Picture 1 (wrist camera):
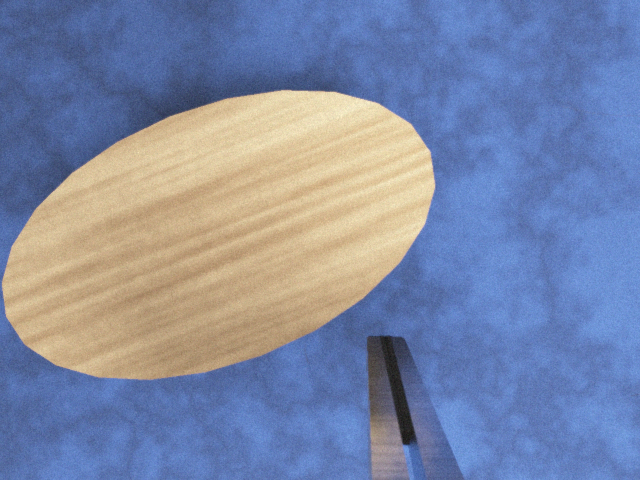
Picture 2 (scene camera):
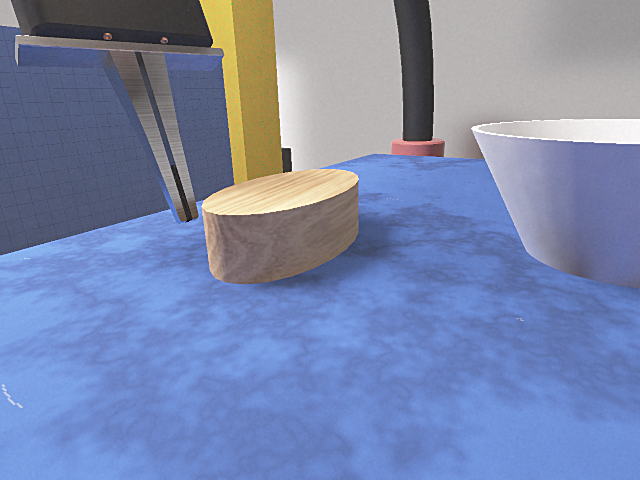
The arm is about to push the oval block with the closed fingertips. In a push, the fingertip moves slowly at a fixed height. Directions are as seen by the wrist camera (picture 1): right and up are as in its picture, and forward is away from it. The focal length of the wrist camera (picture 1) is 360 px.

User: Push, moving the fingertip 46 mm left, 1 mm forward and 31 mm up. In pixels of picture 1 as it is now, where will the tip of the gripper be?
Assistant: [255, 254]

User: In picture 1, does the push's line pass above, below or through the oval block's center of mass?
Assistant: Through it

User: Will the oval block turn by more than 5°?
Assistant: No
